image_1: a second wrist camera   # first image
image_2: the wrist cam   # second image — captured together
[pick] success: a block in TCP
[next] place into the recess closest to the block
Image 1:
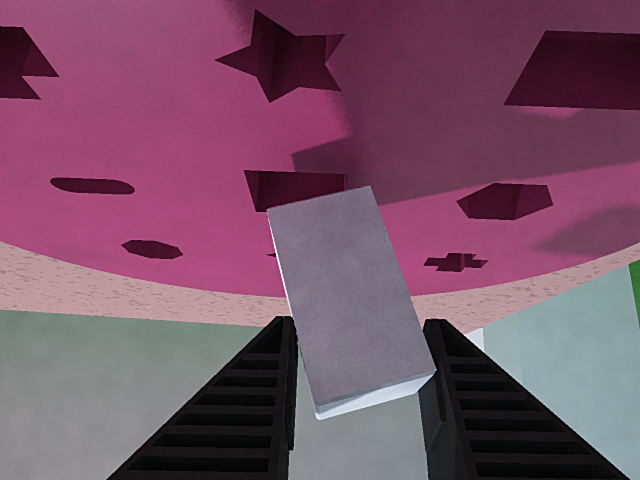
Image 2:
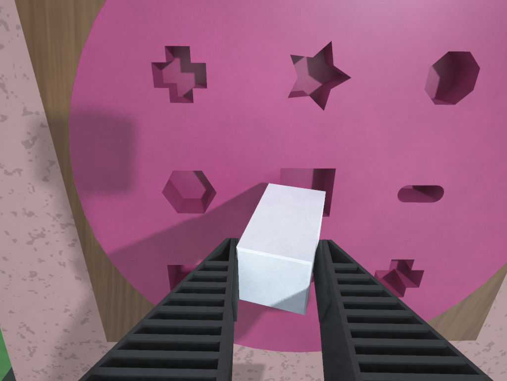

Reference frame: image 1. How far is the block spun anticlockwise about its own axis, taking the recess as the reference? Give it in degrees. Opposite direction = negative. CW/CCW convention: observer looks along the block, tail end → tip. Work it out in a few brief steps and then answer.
Across its tip, its midline runs from [273, 230] to [362, 209]
Matched to the recess, that would run from [273, 230] to [362, 209]
So it's rolled about 0°
=> 0

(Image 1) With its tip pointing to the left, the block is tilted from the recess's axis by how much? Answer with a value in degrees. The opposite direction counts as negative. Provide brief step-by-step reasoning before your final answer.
Tip at [318, 220]
30 mm back along its center line: [352, 335]
If it were straight, that would be at [312, 342]
The difference has a component of 39.0 px to the right
At about 4.45 px/mm, that's 39.0 / 4.45 = 8.8 mm
Its tail end leans asin(8.8 / 30) = 17° that way, so its tip points to the left
=> 17

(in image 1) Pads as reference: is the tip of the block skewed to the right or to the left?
Left

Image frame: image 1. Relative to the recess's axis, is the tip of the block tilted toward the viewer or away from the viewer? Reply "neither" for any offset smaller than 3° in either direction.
Away

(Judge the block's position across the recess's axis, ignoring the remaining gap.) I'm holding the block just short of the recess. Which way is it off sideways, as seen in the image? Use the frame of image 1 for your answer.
Right.

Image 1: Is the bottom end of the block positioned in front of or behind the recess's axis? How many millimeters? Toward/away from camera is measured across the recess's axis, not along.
In front, 4.3 mm

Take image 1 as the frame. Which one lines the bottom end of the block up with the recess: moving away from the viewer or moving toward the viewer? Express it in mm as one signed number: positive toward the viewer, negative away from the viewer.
-4.3

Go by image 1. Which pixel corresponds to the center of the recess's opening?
[297, 194]

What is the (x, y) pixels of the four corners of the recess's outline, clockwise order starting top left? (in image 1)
[243, 169], [347, 174], [343, 215], [255, 211]

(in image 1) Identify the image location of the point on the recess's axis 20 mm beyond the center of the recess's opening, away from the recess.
[292, 267]

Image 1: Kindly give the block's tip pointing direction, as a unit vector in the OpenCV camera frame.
[-0.25, -0.87, 0.42]

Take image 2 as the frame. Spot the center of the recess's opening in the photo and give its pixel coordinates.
[305, 193]

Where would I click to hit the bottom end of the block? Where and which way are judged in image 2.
[295, 210]

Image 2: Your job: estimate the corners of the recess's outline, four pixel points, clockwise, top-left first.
[280, 168], [335, 168], [329, 216], [277, 216]

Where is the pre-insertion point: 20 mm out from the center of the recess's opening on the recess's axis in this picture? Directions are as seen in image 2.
[314, 215]

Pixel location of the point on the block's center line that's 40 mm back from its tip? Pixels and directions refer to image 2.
[274, 274]

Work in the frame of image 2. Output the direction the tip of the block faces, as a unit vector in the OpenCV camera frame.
[0.28, -0.49, 0.82]

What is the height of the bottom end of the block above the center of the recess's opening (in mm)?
8.7 mm

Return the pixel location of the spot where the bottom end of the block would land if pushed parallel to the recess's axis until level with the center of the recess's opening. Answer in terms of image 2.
[292, 201]

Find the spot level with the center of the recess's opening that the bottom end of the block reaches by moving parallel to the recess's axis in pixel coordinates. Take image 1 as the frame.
[320, 188]
